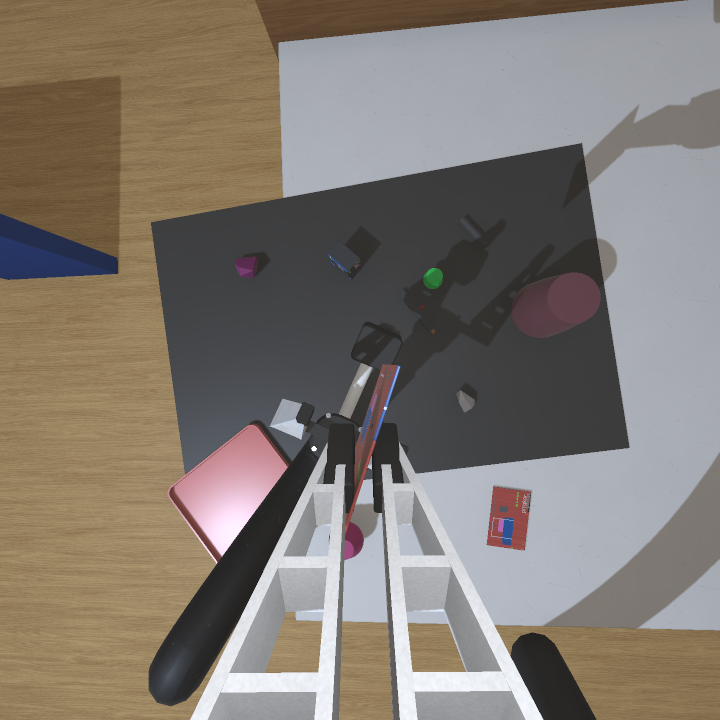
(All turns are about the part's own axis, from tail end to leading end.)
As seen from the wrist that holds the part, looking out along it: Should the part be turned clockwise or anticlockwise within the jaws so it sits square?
anticlockwise
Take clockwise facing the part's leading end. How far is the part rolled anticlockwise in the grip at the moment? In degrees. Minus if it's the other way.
18.8
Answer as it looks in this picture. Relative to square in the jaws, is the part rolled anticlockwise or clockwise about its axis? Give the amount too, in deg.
18.8° clockwise
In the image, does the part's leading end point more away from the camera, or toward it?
away
